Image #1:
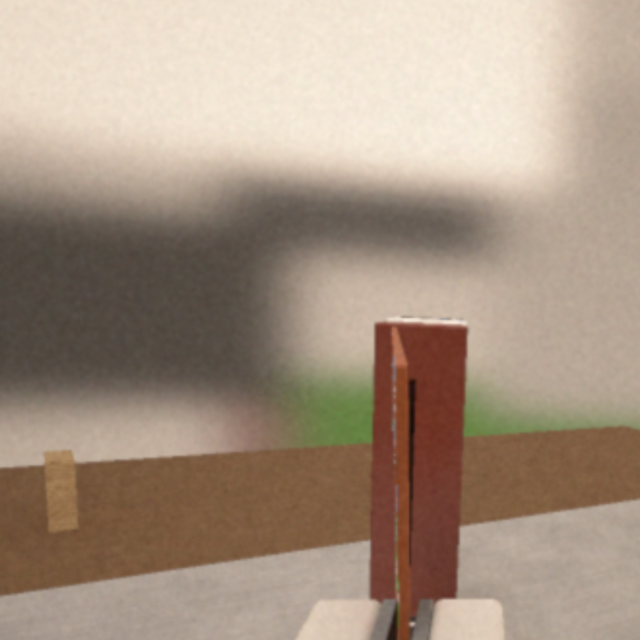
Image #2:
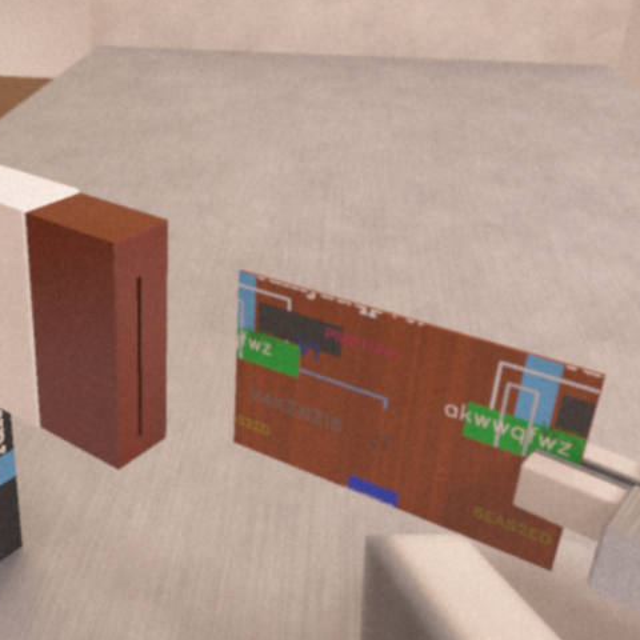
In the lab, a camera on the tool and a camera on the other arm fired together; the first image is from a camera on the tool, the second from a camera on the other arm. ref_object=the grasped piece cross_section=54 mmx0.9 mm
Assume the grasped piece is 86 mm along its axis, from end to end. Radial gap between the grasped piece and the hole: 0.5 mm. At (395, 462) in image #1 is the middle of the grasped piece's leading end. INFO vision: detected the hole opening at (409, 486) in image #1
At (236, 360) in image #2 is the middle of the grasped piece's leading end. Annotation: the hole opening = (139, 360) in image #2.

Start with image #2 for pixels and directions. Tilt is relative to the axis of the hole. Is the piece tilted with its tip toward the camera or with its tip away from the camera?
It's tilted 4° with its tip toward the camera.
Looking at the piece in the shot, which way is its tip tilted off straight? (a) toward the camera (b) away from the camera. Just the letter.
a
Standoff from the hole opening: 35.6 mm
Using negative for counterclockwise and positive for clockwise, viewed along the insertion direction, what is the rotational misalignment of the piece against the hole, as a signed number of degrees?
-2°
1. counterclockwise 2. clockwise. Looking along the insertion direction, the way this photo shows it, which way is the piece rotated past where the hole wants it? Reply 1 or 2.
1
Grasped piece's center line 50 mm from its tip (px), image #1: (399, 548)
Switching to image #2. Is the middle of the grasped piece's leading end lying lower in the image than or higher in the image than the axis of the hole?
Higher
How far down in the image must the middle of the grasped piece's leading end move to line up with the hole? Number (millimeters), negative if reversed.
+10.7
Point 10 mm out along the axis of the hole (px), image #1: (406, 497)
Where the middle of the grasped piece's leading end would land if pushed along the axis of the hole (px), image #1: (407, 432)
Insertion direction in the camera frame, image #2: [-0.76, -0.30, 0.58]
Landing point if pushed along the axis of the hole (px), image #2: (137, 319)
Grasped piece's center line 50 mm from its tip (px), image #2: (416, 423)
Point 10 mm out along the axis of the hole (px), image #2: (165, 371)
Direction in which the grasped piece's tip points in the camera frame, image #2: [-0.81, -0.27, 0.52]
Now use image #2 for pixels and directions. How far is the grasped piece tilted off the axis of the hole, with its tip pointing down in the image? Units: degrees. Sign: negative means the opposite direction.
+3
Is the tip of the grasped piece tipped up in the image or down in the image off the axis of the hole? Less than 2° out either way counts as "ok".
Down
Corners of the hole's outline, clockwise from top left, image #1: (408, 381), (416, 381), (409, 587), (402, 586)
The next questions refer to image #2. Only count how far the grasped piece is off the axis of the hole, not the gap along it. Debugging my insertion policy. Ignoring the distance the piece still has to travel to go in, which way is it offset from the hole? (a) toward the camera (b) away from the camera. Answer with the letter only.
a
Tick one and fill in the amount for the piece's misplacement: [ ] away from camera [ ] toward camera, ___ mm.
Toward camera, 9.2 mm
